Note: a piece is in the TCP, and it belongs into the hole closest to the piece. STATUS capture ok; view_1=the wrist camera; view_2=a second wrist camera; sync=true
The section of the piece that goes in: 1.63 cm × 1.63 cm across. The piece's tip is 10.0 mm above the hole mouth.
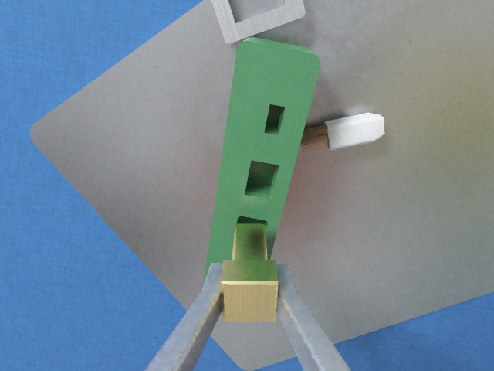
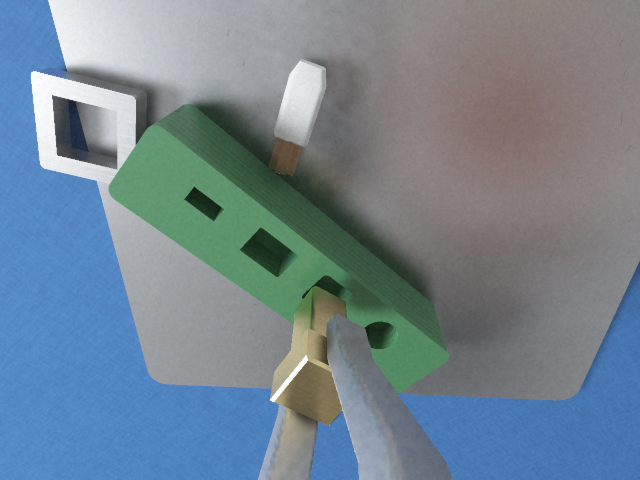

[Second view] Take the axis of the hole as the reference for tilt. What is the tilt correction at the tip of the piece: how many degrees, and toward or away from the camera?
2.1° toward the camera
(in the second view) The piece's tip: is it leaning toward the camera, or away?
away
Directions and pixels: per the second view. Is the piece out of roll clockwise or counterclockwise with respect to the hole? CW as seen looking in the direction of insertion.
counterclockwise
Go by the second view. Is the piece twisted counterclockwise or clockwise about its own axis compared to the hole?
counterclockwise
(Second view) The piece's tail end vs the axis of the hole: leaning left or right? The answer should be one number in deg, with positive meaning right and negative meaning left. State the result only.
1.7
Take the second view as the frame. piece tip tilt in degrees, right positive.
-1.7
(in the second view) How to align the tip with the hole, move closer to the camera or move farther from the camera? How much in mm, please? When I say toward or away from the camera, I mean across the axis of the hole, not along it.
1.7 mm farther
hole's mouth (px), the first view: (250, 230)
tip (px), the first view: (250, 236)
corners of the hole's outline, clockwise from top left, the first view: (238, 215), (268, 220), (262, 245), (233, 240)
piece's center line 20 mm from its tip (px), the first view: (249, 260)
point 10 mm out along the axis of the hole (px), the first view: (249, 241)
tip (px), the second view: (320, 307)
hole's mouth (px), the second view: (327, 296)
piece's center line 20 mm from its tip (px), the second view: (319, 339)
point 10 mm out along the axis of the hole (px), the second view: (326, 311)
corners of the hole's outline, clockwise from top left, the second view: (299, 297), (326, 273), (355, 296), (328, 318)
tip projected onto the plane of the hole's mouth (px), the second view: (321, 293)
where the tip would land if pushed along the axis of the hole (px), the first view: (250, 226)
